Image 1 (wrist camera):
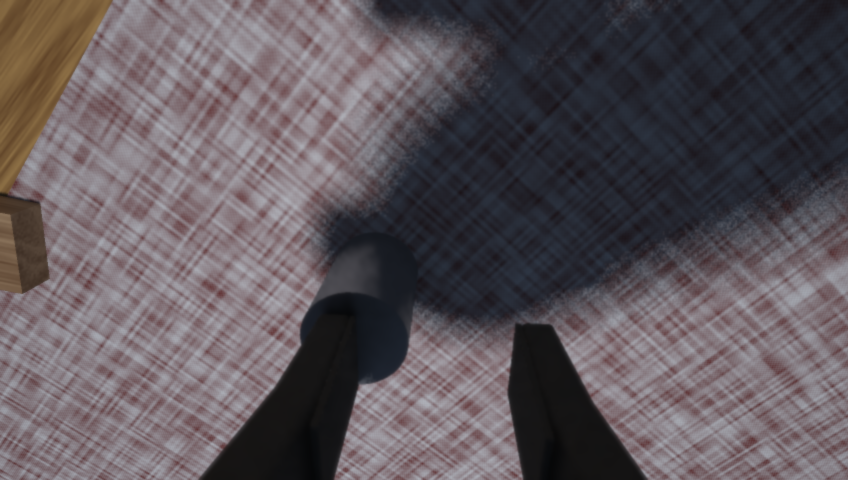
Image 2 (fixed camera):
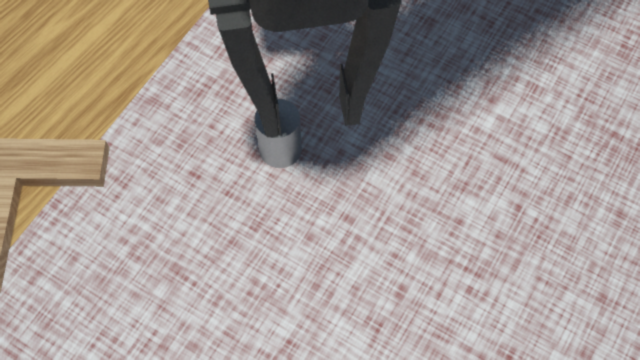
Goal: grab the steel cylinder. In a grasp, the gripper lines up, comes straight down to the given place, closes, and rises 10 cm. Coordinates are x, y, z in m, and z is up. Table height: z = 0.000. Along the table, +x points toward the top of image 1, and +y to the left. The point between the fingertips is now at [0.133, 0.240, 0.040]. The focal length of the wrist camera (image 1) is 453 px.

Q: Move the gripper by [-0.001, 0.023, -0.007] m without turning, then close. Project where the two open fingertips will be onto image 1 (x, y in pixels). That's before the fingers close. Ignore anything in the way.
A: [276, 335] and [418, 342]

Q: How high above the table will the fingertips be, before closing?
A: 0.033 m

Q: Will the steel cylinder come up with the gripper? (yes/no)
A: yes

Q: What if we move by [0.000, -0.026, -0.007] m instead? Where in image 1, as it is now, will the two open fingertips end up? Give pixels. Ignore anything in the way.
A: [463, 337] and [609, 343]

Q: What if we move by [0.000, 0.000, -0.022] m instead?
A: [371, 305] and [500, 311]

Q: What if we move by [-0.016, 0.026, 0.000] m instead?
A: [261, 401] and [403, 408]
